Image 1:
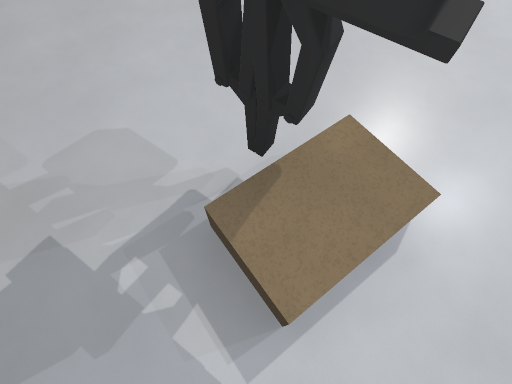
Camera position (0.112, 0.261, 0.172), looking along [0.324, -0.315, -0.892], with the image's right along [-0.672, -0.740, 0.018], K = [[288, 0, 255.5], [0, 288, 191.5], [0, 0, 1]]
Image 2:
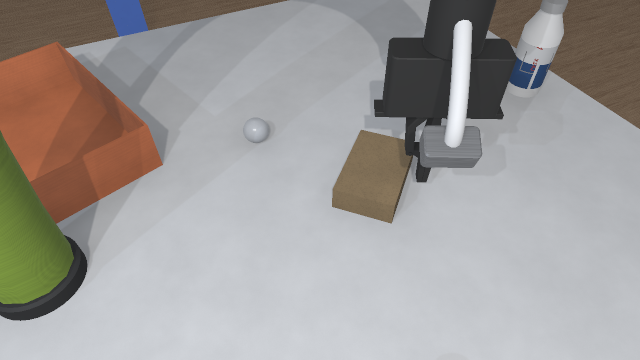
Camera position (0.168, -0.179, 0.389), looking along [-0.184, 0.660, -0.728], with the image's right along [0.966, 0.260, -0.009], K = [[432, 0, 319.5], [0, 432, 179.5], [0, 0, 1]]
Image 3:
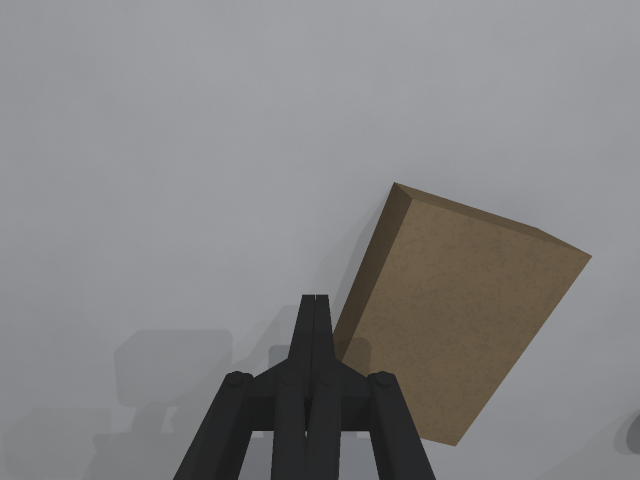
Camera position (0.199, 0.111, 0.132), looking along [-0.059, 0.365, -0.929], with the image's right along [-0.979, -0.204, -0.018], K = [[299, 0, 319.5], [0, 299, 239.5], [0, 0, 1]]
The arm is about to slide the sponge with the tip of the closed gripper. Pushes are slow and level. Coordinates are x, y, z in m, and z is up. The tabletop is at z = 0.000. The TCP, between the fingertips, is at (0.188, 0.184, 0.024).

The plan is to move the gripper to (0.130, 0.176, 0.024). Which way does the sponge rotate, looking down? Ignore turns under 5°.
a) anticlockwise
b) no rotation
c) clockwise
c
